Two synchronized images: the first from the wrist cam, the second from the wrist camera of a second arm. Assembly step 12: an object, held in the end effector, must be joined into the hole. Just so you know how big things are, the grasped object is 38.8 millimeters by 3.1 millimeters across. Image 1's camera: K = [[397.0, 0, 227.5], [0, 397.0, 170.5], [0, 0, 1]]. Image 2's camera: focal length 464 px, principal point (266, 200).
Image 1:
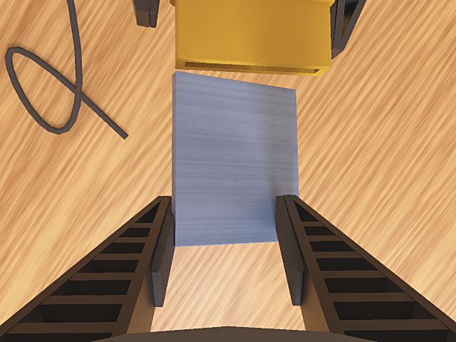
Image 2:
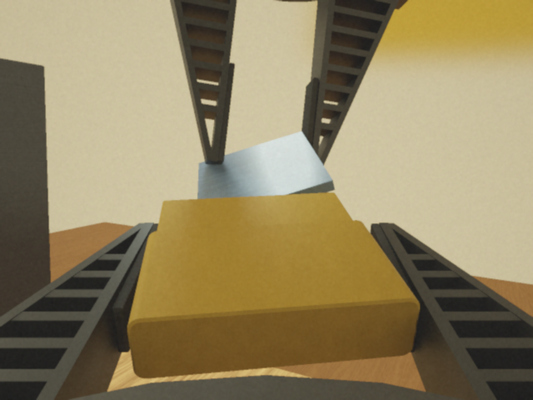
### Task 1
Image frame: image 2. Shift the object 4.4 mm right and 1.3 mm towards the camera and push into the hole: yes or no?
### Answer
No. That move goes the wrong way. Twist the object 16° counterclockwise, as seen from its rear end. Move the object 4.4 mm left and 1.3 mm towards the camera. Then guide it straight in.
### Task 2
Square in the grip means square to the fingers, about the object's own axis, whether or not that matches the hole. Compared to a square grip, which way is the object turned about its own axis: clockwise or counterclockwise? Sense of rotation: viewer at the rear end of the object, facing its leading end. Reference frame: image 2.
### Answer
Clockwise
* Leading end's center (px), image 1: (238, 82)
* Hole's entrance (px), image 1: (253, 67)
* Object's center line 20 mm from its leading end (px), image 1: (238, 150)
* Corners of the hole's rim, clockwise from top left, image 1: (185, 61), (320, 69), (314, 73), (184, 66)
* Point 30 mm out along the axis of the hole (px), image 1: (254, 170)
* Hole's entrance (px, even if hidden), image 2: (251, 212)
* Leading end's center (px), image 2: (266, 206)
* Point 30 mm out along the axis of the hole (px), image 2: (242, 173)
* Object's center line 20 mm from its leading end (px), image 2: (258, 178)
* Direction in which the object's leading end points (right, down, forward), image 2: [0.12, 0.42, -0.90]
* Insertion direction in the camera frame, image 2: [0.12, 0.40, -0.91]
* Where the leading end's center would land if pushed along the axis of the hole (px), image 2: (268, 212)
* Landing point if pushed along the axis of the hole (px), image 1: (237, 67)
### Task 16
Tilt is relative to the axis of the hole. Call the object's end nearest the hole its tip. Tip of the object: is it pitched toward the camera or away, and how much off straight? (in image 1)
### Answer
Away, 2°
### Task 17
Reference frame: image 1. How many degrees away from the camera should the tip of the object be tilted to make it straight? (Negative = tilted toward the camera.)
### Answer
-2°
